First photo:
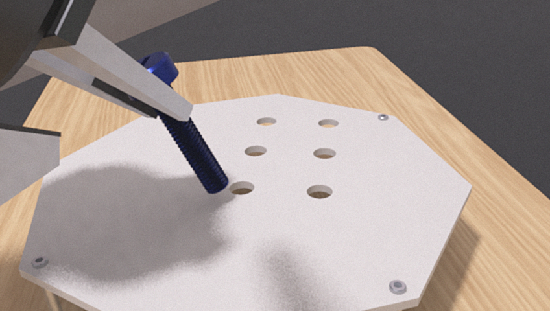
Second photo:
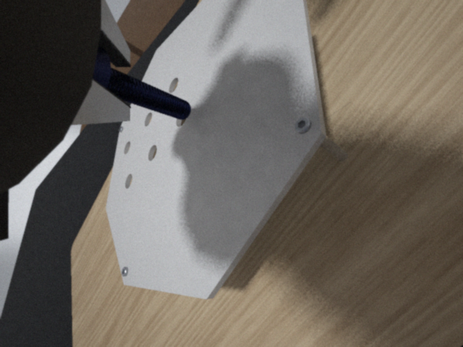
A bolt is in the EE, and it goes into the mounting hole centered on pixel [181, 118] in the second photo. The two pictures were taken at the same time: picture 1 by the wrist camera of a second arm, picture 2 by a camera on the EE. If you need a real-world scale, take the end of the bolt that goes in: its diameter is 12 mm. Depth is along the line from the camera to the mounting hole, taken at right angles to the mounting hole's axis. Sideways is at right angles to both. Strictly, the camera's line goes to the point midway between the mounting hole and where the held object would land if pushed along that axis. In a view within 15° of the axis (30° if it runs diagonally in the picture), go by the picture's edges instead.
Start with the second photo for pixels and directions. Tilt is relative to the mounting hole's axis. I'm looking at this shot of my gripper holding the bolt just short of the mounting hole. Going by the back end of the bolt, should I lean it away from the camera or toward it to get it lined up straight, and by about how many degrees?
Away from the camera, 21.7°
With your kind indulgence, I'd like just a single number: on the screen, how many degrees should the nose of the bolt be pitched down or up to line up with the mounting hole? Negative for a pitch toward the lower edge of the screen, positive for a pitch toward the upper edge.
-4.4°
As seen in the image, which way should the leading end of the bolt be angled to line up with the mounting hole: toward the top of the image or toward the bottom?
bottom
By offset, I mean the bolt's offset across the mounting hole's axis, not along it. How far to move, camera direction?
13 mm away from the camera.
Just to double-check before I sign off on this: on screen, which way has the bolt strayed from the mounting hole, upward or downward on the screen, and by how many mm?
Upward, 5 mm
